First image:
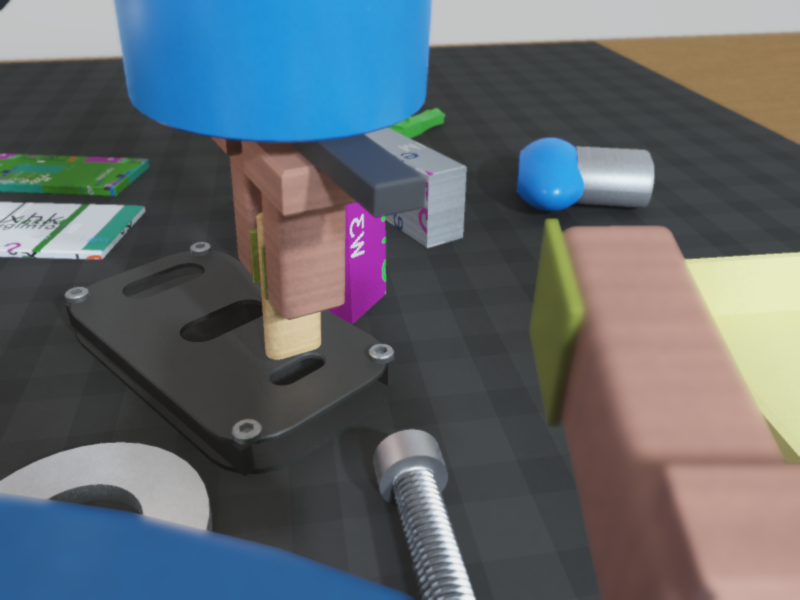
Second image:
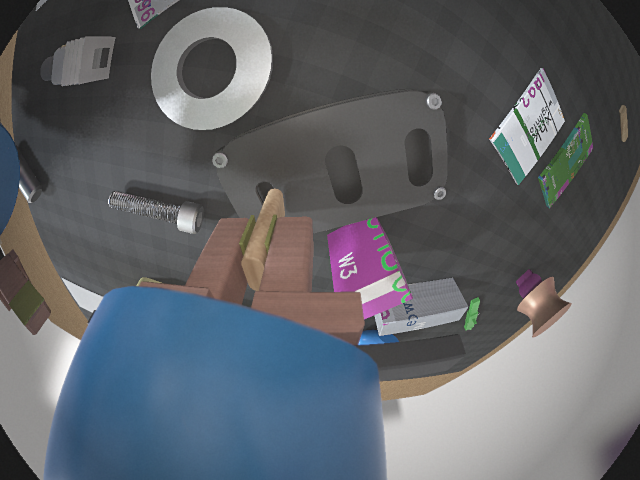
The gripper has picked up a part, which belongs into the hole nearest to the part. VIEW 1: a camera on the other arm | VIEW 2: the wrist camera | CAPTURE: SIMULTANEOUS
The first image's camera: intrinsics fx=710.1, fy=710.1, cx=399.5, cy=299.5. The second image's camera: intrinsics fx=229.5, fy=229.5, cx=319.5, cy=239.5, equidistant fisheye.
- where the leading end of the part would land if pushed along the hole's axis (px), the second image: (277, 199)
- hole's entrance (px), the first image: (297, 368)
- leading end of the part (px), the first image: (293, 347)
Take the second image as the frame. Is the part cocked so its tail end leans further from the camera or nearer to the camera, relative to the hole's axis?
further
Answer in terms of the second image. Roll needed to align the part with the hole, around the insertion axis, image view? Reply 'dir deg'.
ccw 15.6
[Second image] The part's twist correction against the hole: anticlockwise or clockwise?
The twist correction is anticlockwise.
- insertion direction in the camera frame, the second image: [-0.05, -0.62, 0.78]
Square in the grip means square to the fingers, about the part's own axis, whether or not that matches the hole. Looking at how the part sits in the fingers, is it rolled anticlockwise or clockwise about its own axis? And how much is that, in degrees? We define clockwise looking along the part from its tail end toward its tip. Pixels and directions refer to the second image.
0.0 degrees
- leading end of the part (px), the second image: (276, 204)
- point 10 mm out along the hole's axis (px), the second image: (265, 210)
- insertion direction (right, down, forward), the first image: [0.00, 0.86, 0.52]
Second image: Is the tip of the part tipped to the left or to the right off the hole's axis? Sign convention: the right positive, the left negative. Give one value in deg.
2.9
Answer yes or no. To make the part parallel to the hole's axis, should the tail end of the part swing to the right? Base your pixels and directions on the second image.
yes
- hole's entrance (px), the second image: (268, 198)
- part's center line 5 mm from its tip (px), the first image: (292, 332)
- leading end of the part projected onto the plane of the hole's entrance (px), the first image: (294, 360)
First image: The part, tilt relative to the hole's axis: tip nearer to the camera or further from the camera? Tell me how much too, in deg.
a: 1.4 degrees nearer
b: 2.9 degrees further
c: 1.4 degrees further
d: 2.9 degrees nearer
b
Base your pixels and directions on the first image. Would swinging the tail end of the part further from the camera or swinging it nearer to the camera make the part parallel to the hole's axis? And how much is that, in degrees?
2.9 degrees further
